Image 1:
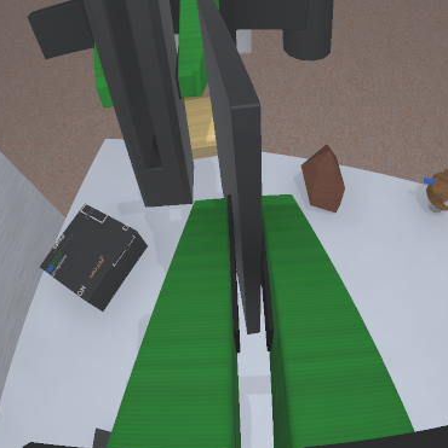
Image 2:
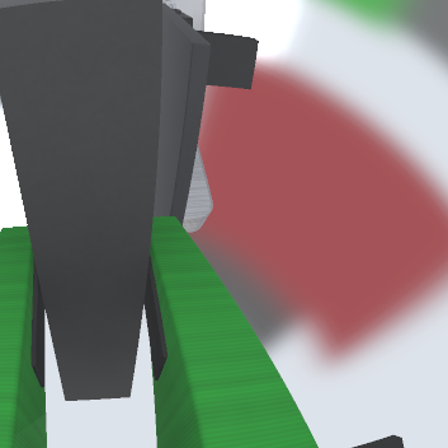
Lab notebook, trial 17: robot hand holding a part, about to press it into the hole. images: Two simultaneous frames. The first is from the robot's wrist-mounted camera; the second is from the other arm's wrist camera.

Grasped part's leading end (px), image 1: (217, 104)
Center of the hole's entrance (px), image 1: (132, 80)
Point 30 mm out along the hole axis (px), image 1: (106, 162)
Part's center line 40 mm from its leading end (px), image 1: (245, 233)
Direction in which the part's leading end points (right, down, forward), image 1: [-0.11, -0.86, 0.49]
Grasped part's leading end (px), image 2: (181, 191)
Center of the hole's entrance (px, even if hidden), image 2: (84, 234)
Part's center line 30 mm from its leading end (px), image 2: (162, 121)
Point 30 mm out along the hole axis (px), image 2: (77, 156)
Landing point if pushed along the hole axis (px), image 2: (182, 193)
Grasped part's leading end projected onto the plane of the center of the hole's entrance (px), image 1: (217, 103)
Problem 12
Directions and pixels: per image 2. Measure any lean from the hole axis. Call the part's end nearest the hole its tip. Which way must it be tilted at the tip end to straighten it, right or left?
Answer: right
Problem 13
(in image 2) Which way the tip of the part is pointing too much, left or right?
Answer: It points too much to the left.
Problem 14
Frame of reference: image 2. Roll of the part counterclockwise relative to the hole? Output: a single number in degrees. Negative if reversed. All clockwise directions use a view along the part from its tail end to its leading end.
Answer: 2
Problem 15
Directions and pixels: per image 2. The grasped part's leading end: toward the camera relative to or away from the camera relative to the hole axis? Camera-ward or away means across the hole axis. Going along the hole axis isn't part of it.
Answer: Toward
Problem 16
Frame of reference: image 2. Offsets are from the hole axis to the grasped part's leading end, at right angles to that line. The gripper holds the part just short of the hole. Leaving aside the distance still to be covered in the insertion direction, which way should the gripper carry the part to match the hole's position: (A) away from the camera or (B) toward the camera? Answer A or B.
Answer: A
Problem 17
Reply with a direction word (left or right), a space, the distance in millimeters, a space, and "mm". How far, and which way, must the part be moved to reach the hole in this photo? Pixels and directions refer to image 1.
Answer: left 20 mm
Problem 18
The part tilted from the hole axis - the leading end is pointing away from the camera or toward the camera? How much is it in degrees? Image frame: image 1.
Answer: Away, 1 degree
